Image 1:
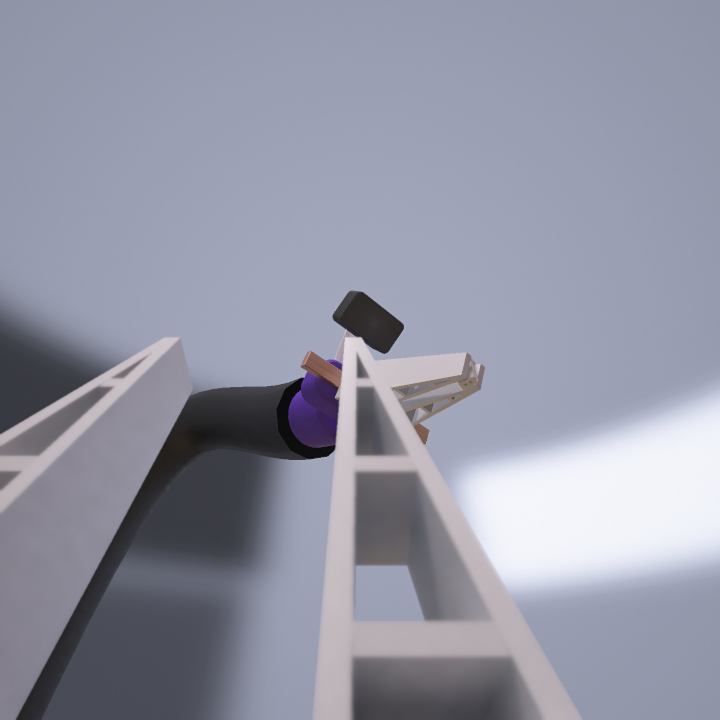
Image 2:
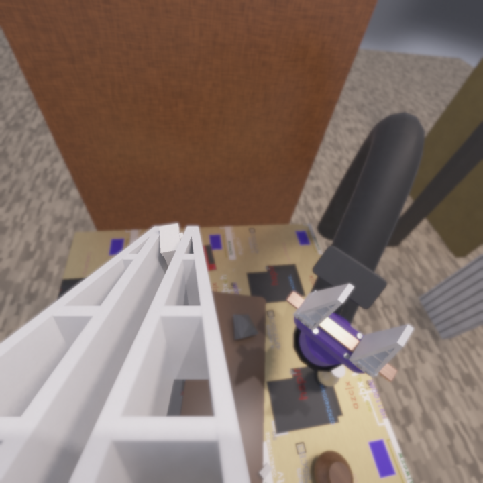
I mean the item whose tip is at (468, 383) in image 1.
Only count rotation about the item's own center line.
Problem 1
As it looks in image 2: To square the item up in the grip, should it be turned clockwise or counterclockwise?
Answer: Clockwise

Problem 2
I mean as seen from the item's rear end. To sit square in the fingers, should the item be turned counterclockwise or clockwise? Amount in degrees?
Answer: 12.6° clockwise

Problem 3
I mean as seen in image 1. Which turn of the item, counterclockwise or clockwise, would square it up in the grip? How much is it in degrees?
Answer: 12.6° counterclockwise

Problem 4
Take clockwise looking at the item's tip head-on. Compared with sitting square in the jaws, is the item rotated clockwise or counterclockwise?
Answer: Clockwise
